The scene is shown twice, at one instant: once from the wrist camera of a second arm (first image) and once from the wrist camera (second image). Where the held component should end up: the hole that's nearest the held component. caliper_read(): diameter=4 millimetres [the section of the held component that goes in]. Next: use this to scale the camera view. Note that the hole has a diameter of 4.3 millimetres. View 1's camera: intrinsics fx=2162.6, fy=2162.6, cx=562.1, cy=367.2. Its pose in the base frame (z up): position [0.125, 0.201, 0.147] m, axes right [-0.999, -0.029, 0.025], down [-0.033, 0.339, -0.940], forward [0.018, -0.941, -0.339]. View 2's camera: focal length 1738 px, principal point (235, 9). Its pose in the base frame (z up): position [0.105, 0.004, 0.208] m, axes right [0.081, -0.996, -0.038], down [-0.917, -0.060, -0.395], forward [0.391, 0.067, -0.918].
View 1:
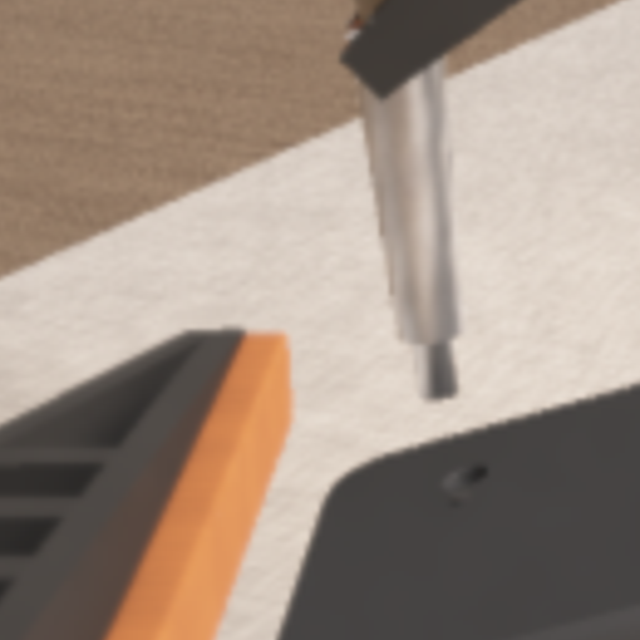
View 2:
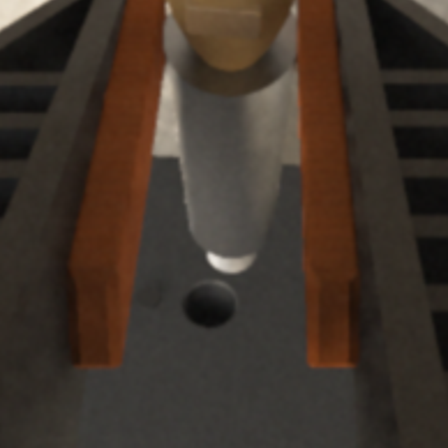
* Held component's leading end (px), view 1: (438, 394)
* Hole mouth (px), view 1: (465, 477)
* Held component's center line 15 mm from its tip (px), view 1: (420, 239)
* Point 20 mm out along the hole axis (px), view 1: (397, 282)
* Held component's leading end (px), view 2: (231, 249)
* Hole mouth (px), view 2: (209, 304)
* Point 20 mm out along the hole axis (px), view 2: (204, 156)
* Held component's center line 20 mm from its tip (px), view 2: (231, 137)
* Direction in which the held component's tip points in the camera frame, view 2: [0.00, 0.50, 0.86]
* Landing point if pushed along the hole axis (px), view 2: (232, 304)
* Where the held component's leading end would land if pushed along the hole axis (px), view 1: (465, 470)
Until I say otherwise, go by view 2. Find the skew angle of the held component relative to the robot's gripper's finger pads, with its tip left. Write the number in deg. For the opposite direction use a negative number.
+1
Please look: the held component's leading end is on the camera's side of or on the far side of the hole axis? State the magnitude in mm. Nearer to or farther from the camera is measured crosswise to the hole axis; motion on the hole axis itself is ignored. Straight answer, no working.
0.1 mm to the camera's side
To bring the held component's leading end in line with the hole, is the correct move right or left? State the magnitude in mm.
1.9 mm left
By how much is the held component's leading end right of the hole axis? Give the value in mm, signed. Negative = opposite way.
+1.9
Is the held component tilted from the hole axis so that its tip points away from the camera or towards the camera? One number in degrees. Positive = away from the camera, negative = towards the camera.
+12
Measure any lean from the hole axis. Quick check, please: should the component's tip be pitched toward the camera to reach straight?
Yes
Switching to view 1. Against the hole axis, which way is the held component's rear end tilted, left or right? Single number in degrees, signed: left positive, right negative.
-12
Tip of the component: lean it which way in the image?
Right
